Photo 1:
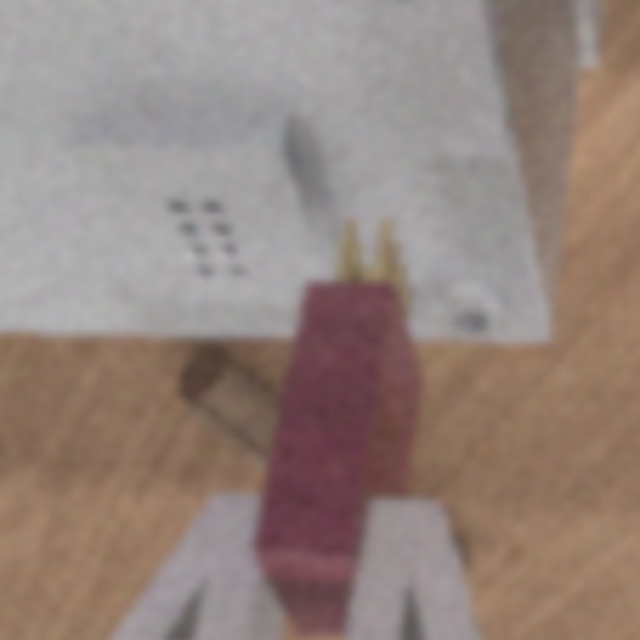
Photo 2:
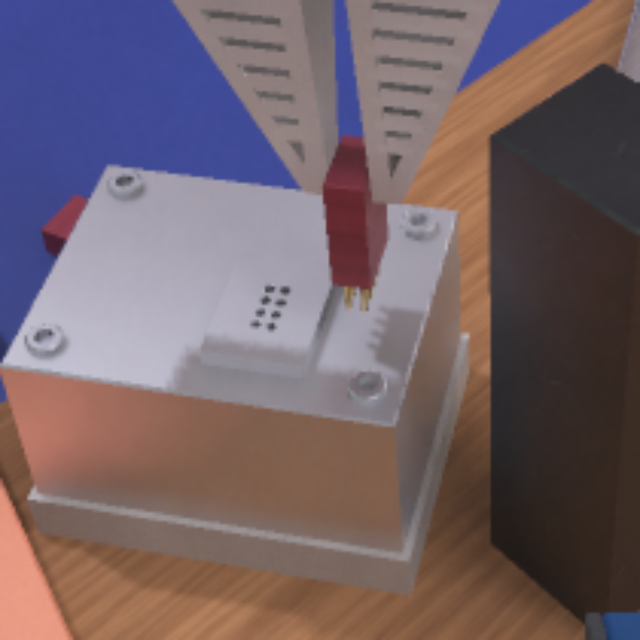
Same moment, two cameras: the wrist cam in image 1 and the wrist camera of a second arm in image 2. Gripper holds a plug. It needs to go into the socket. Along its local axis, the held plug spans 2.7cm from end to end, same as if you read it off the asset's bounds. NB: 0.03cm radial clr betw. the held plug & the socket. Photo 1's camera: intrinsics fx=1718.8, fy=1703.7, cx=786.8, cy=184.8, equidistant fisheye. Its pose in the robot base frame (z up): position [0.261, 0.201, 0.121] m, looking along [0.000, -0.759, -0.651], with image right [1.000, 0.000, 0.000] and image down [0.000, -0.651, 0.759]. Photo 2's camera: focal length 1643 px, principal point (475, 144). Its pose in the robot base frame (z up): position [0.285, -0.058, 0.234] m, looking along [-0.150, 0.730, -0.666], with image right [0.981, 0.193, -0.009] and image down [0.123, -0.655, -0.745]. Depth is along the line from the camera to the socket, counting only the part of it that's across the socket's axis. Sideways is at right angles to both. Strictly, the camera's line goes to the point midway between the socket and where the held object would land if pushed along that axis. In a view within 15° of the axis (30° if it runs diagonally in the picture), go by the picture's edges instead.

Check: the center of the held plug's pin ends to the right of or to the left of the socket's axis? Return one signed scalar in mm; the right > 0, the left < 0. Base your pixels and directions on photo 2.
+14.4
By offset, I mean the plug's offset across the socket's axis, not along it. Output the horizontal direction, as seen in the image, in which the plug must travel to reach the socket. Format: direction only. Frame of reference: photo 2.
left
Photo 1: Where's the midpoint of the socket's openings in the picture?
(208, 241)
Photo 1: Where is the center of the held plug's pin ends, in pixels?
(380, 257)
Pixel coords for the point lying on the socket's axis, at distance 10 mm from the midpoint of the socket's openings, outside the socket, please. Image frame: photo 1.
(180, 351)
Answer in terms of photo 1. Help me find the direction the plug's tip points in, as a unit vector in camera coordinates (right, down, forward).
[0.00, -0.76, 0.65]
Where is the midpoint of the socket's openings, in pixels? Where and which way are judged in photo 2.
(270, 307)
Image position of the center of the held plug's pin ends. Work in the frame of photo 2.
(362, 290)
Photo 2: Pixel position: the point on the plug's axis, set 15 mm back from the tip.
(357, 220)
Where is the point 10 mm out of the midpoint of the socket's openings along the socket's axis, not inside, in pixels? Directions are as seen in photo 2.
(264, 262)
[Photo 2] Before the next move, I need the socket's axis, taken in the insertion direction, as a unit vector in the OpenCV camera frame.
[0.01, 0.75, 0.67]
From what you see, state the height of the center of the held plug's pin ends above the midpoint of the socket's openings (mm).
3.6
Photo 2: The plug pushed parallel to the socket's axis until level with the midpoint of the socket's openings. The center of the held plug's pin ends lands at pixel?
(364, 306)
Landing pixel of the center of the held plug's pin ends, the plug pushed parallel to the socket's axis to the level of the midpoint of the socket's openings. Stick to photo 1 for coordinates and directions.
(387, 217)
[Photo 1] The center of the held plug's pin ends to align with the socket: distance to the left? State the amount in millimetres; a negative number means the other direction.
+12.3
